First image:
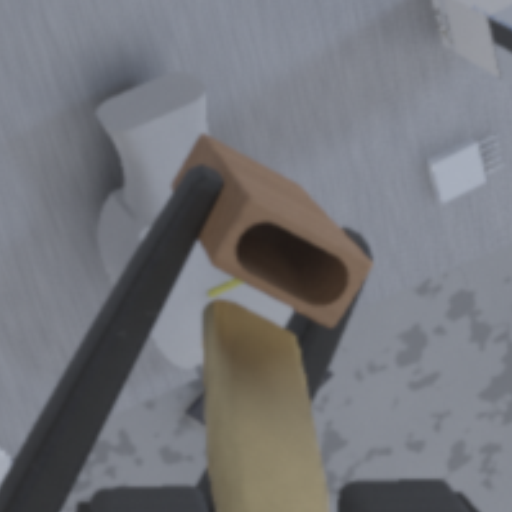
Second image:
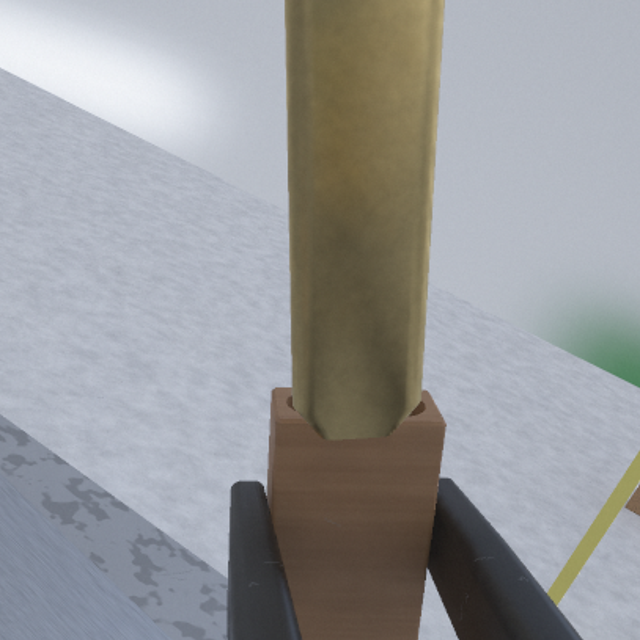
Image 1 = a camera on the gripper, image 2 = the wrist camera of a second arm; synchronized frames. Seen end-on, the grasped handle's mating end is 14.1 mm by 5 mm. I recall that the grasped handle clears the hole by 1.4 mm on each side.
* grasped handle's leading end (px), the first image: (248, 320)
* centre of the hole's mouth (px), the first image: (292, 264)
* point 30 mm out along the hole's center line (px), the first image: (342, 333)
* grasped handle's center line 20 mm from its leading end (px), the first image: (255, 378)
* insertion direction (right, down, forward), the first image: [0.00, -0.28, 0.96]
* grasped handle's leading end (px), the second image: (355, 431)
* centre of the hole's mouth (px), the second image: (355, 403)
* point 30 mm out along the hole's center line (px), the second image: (377, 149)
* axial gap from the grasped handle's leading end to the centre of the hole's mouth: 1 mm
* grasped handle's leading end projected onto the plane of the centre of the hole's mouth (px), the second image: (355, 436)
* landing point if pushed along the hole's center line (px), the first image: (247, 319)

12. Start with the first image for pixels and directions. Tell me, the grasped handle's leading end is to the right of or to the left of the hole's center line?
left

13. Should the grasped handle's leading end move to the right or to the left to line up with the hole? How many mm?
6 mm right

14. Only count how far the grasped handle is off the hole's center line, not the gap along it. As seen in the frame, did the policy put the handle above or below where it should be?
Below

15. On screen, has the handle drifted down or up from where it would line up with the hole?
Down

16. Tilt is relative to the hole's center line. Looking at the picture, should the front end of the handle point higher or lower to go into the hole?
lower

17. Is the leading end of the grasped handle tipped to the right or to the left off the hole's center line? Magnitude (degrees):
7 degrees right

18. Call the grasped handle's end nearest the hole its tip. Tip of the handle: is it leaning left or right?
Right.

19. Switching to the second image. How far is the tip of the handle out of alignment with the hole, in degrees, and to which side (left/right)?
3 degrees, right

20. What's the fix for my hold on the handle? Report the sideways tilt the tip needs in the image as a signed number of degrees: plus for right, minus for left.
-3°
